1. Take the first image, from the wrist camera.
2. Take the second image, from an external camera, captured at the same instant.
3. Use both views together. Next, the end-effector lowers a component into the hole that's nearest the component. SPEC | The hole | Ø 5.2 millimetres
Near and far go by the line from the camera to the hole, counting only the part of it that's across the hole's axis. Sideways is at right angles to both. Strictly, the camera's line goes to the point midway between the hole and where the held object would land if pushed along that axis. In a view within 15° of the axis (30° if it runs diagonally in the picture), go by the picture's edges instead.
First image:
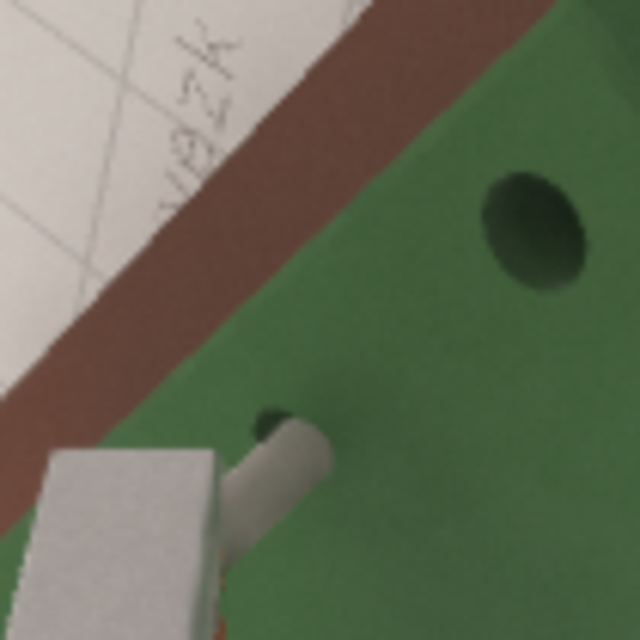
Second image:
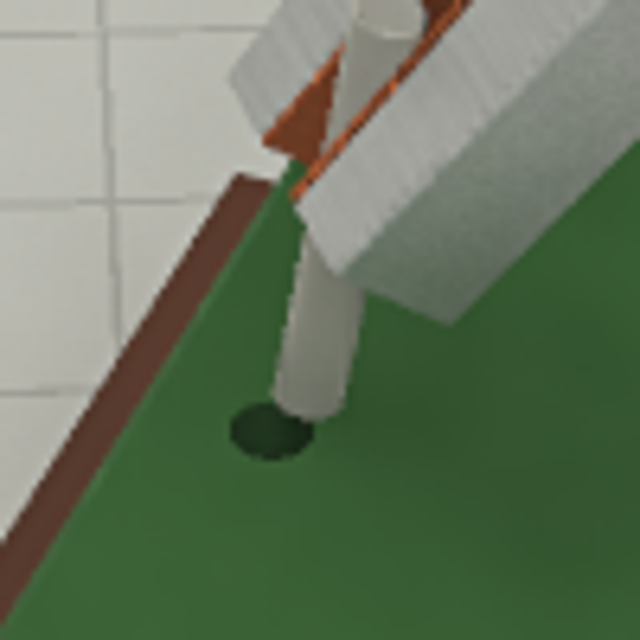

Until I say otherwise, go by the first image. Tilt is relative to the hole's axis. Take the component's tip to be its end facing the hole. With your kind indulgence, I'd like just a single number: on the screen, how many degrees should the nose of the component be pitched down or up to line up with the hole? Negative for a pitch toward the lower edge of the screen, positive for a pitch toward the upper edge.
-6.8°
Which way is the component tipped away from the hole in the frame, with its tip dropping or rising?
rising
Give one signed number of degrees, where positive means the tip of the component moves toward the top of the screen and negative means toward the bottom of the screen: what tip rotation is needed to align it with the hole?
-6.8
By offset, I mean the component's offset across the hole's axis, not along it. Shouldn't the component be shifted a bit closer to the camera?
No
